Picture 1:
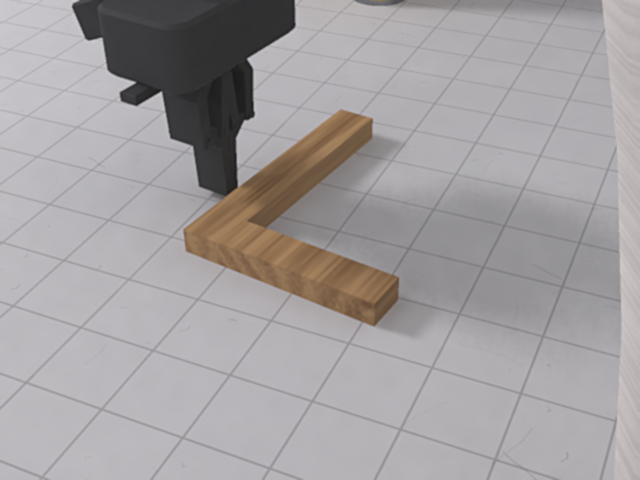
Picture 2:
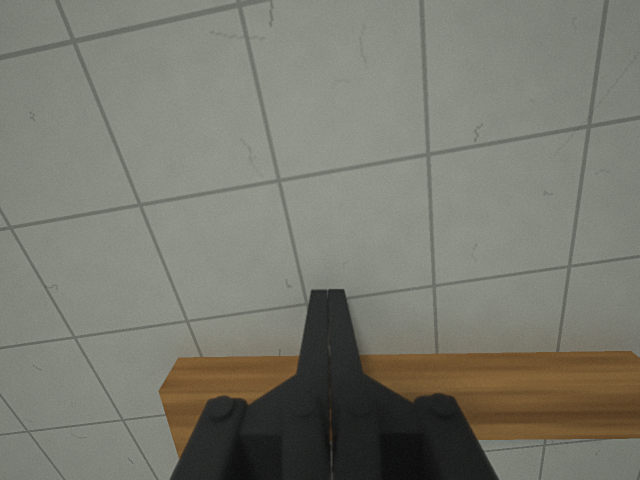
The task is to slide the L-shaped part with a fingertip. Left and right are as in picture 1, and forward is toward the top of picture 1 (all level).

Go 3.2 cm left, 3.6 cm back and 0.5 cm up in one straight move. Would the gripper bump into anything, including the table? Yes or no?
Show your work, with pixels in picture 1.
Path of the gripper's tip: (218, 187) to (156, 214)
Height above the table: 0.5 cm to 1.0 cm
Nothing is in the way.
Answer: No
